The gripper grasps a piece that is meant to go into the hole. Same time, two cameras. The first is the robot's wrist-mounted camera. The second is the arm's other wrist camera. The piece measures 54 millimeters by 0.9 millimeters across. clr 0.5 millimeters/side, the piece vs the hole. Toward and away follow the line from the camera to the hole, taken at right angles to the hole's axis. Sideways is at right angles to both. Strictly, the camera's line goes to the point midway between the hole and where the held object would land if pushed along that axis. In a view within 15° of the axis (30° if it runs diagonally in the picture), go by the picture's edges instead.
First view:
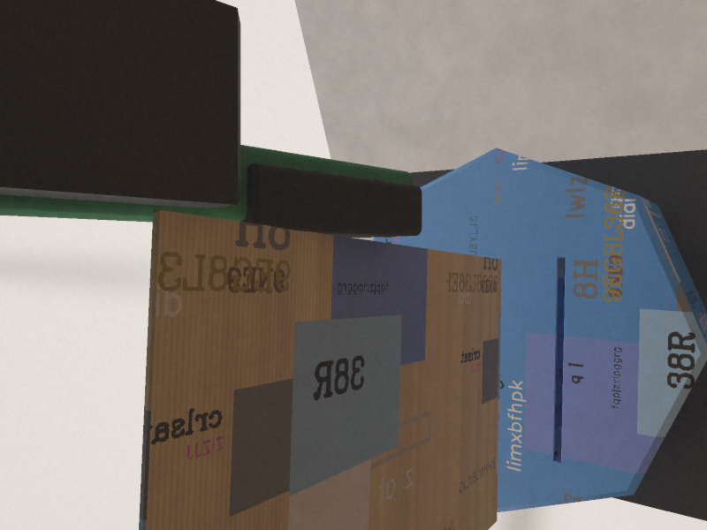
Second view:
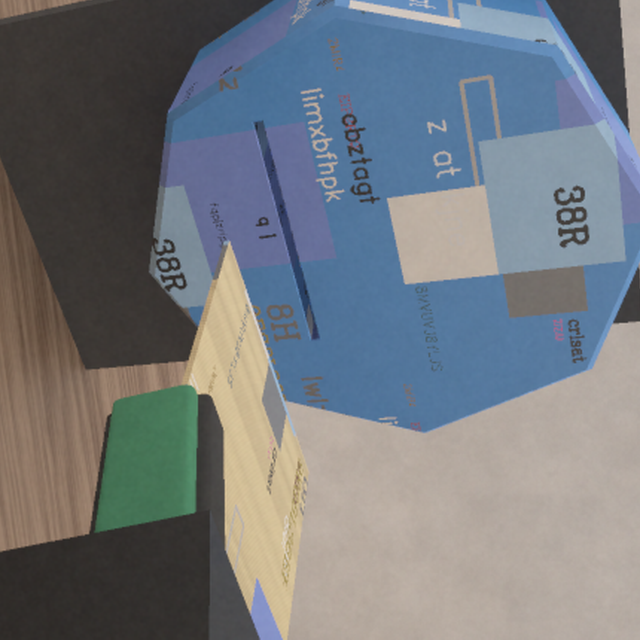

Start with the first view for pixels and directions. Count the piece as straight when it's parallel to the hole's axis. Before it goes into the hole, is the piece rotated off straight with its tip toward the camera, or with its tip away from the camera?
It's rotated with its tip away from the camera.
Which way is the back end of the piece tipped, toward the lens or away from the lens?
Toward the lens
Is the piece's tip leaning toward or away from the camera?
It's leaning away from the camera.
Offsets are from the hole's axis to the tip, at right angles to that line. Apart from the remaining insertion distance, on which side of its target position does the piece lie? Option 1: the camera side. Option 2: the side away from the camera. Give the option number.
2
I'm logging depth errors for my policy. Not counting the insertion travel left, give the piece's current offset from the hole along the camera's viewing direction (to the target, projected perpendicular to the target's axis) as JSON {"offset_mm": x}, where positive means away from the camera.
{"offset_mm": 1.1}
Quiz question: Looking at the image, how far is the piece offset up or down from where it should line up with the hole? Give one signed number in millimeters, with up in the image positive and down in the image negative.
+0.7 mm
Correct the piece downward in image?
Yes
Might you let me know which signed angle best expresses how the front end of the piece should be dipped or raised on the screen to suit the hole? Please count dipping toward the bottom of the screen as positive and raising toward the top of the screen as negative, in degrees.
-2°
